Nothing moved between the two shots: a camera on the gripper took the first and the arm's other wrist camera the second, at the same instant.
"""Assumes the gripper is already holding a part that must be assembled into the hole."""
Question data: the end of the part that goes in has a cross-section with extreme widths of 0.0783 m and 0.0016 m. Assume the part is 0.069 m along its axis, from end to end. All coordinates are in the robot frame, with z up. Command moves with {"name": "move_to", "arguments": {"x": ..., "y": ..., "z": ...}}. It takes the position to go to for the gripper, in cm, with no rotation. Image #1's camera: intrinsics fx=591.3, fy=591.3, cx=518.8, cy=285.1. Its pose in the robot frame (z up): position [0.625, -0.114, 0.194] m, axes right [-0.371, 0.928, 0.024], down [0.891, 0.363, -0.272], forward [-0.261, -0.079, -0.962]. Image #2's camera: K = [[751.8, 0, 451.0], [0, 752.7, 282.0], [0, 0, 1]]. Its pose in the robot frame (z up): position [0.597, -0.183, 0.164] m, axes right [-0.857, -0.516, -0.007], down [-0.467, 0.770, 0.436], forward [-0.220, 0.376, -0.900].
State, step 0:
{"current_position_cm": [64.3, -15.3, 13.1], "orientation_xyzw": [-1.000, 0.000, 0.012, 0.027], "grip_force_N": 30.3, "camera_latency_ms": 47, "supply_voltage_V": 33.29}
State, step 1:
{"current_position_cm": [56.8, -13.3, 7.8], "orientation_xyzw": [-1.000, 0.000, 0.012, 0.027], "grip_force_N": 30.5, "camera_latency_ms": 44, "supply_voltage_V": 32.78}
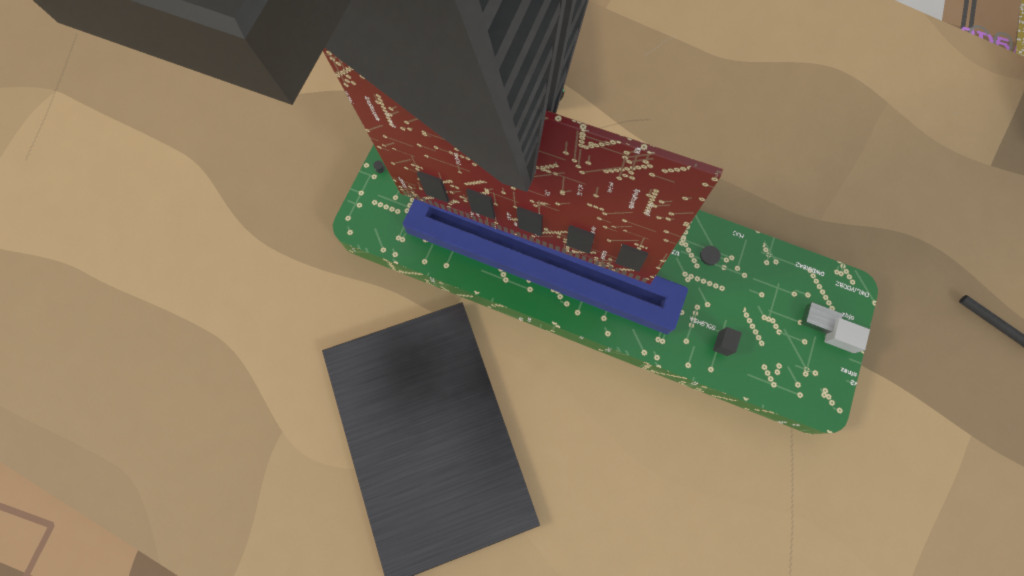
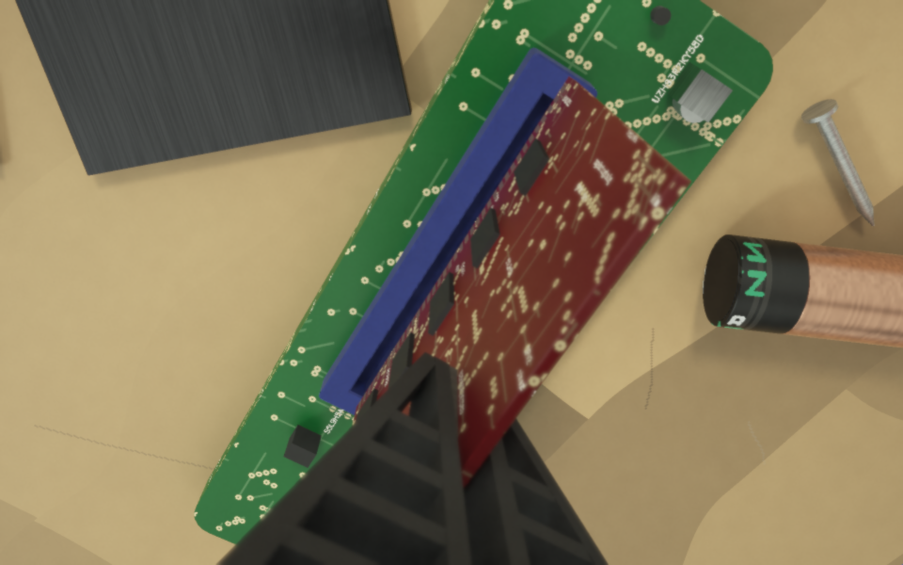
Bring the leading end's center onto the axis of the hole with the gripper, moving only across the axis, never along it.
{"name": "move_to", "arguments": {"x": 56.7, "y": -12.6, "z": 7.8}}

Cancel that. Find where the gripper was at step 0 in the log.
[64.3, -15.3, 13.1]

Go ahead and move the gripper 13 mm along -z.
{"name": "move_to", "arguments": {"x": 56.8, "y": -13.3, "z": 6.5}}
